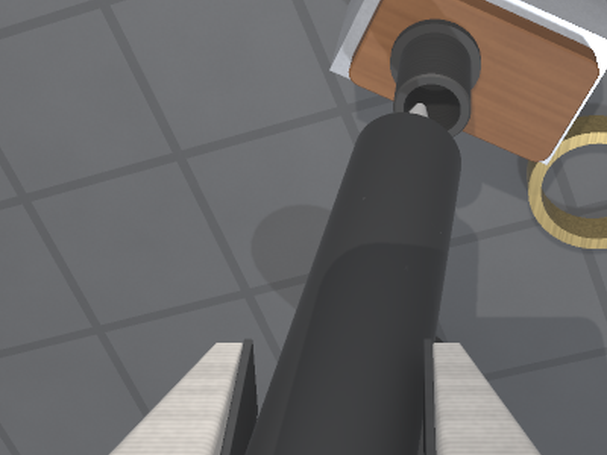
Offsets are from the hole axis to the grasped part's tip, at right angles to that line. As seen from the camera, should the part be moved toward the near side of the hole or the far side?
far
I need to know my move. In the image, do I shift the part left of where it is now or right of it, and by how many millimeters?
Right of it, 2.2 mm
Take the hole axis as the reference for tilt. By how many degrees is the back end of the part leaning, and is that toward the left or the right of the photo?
5°, toward the left.
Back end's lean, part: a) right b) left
b
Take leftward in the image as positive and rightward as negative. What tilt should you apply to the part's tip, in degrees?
5°
